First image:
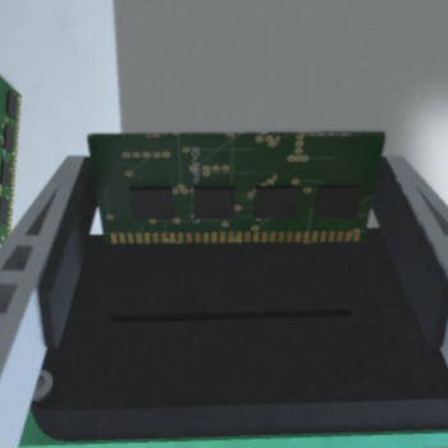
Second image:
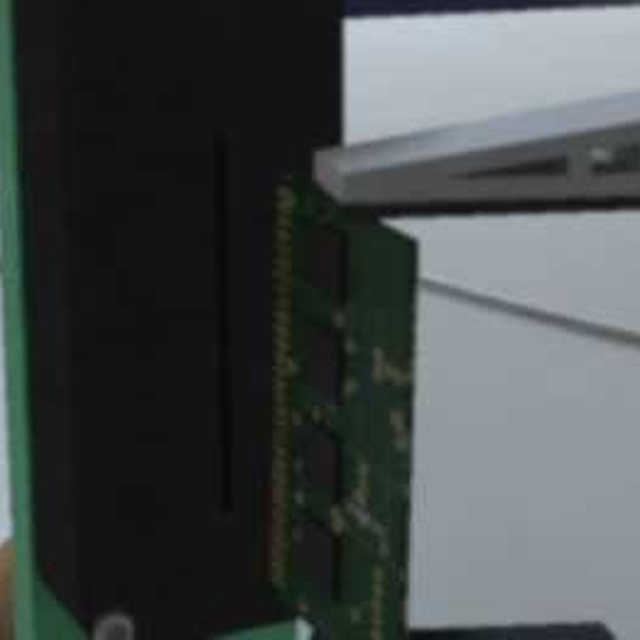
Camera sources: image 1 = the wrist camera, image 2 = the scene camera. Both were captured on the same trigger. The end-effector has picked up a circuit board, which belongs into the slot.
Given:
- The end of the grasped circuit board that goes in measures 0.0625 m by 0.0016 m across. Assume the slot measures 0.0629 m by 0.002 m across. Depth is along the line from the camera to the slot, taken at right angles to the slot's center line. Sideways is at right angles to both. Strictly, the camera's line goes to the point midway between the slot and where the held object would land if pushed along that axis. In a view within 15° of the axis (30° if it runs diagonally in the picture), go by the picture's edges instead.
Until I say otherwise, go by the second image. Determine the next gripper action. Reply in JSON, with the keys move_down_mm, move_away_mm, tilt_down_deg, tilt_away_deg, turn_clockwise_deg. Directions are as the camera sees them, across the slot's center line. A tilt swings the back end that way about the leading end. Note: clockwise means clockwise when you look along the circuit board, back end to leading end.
{"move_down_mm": -2.8, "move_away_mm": 4.0, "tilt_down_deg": -2, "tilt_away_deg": 2, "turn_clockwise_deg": -2}
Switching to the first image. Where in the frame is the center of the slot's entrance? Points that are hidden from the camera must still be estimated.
(232, 315)
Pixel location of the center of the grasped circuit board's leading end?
(233, 240)
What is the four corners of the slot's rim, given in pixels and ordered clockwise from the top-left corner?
(114, 315), (348, 309), (350, 316), (113, 322)
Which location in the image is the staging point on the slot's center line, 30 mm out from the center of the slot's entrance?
(234, 247)
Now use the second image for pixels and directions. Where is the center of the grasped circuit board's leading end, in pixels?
(279, 386)
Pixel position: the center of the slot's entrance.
(223, 328)
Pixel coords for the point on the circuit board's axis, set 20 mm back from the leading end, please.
(349, 438)
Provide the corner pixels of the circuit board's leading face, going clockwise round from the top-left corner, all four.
(277, 183), (287, 182), (280, 581), (270, 582)
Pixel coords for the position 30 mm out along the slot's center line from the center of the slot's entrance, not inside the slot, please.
(325, 392)
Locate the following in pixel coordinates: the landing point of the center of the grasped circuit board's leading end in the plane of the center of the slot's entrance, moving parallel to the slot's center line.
(195, 332)
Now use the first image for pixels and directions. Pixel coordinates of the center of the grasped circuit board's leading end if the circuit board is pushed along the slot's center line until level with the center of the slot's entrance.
(231, 298)
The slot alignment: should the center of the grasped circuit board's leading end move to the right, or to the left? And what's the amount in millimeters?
0.3 mm right
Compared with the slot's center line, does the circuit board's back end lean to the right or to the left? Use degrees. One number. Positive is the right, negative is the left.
-0.6
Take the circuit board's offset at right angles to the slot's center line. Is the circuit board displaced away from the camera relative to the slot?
Yes
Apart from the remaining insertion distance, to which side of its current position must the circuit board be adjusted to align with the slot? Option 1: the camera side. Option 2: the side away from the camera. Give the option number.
1
